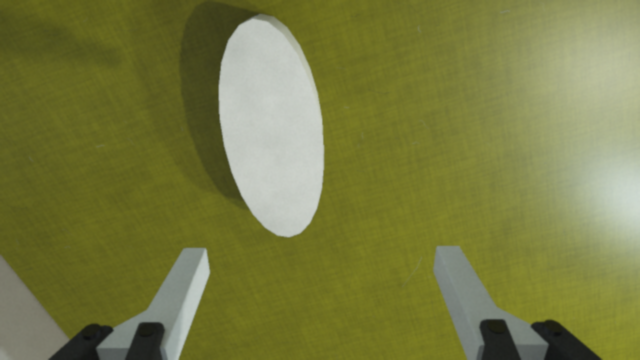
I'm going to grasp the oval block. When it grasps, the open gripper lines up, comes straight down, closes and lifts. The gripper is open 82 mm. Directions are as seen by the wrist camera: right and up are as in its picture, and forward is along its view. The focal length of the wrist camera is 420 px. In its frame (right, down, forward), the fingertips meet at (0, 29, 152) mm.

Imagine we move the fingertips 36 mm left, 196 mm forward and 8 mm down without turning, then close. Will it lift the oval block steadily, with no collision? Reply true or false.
false
